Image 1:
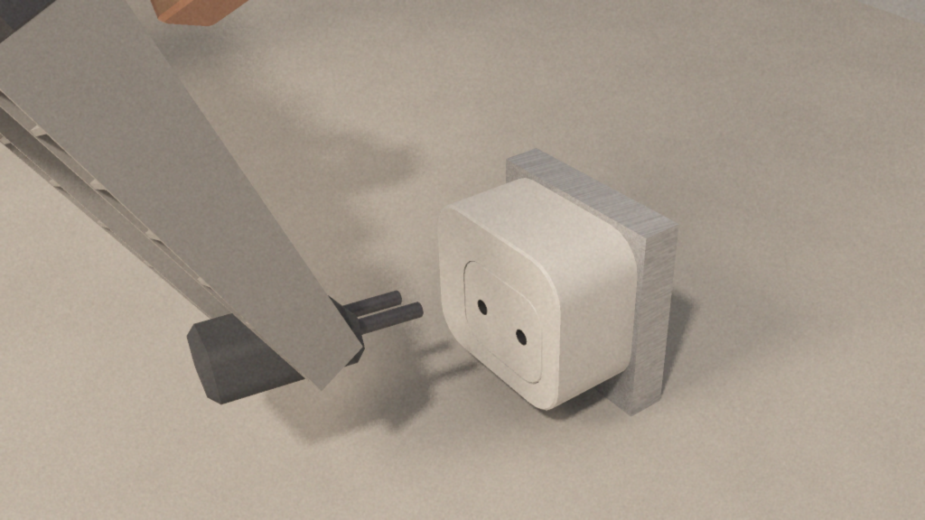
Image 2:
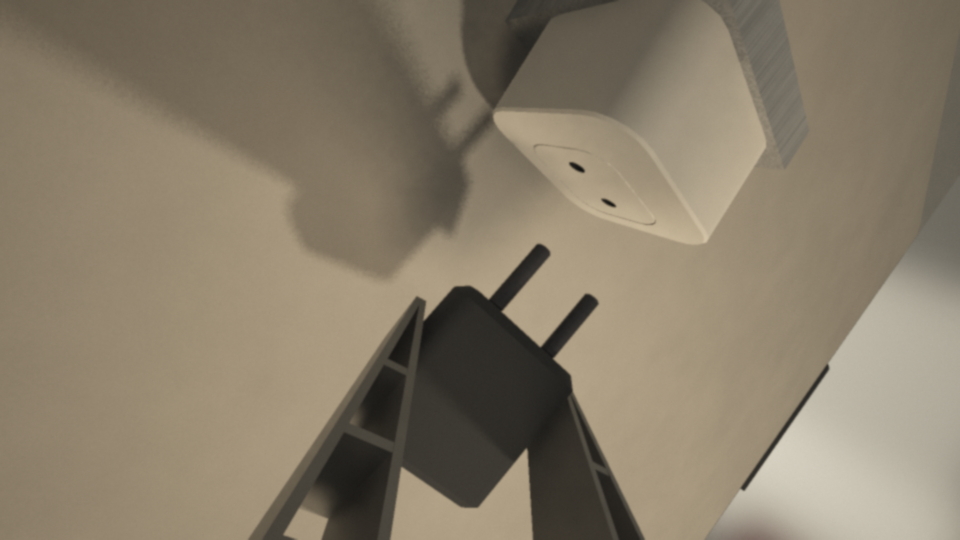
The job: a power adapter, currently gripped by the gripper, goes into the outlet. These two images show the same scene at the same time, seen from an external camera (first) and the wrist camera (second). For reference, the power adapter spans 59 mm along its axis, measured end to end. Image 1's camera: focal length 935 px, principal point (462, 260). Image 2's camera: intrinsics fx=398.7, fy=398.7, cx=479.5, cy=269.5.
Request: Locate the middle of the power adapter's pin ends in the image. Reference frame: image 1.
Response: (410, 302)
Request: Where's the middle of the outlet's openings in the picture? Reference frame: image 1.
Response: (501, 321)
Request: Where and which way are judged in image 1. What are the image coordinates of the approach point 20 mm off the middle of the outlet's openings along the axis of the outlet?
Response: (445, 347)
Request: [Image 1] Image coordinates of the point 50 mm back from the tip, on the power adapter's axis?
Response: (232, 354)
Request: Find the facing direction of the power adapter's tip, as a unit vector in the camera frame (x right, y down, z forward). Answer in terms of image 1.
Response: [0.91, -0.26, 0.32]
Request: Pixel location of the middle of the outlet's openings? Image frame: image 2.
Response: (593, 186)
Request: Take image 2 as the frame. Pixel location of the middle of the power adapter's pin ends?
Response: (569, 273)
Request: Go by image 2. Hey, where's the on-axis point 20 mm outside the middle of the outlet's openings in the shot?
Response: (557, 244)
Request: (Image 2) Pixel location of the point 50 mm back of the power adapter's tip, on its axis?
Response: (436, 430)
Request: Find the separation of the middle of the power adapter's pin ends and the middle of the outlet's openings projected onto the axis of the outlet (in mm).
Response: 26.9 mm
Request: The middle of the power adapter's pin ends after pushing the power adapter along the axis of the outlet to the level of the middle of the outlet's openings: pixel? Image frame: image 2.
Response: (626, 182)
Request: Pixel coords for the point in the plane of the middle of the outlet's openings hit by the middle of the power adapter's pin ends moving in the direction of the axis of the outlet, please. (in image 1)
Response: (487, 270)
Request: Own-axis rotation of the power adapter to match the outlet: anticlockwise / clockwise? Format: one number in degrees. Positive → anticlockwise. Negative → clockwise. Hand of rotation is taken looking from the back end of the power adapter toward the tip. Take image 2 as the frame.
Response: -21.8
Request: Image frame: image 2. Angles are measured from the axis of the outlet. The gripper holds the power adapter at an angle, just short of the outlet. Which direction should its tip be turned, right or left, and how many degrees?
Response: Left, 8.2 degrees
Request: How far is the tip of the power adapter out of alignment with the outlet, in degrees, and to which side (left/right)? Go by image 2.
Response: 8.2 degrees, right
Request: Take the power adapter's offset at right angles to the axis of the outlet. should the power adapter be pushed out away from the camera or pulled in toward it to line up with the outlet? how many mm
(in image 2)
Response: pushed out away from the camera, 14.8 mm
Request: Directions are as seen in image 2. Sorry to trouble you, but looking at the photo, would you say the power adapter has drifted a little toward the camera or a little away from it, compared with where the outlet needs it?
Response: toward
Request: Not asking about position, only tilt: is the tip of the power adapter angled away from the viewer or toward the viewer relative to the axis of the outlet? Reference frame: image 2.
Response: away
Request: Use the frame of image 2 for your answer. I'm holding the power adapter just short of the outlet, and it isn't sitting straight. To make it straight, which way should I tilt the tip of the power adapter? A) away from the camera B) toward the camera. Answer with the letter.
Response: B
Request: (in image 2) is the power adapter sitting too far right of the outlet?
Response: yes
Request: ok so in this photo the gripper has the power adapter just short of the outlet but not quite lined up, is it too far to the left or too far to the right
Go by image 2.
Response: too far to the right
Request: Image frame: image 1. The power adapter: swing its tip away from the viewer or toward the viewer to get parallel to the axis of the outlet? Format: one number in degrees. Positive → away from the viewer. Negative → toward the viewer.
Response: 9.2
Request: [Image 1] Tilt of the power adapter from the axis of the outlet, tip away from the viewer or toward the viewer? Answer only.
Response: toward
